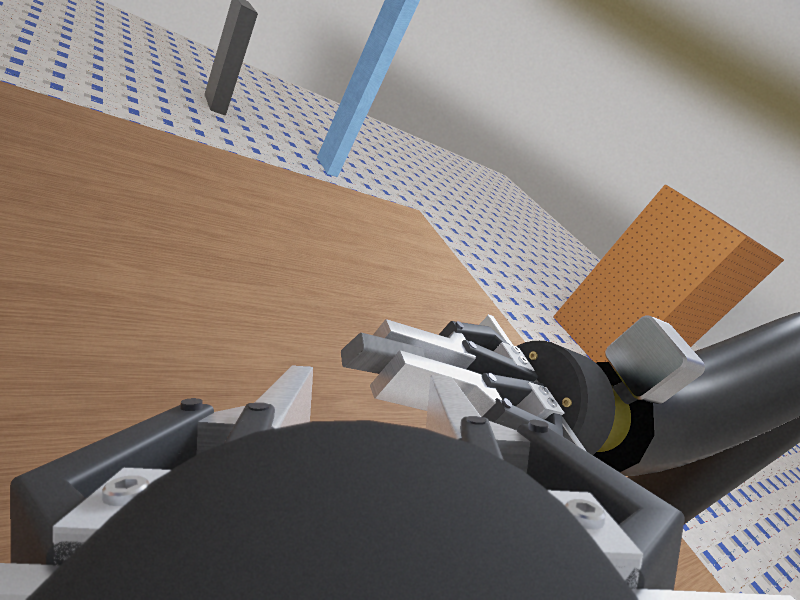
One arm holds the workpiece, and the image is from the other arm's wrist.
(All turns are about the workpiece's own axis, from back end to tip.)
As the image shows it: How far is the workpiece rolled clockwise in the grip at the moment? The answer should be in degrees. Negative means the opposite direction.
15
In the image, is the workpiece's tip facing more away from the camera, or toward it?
Toward
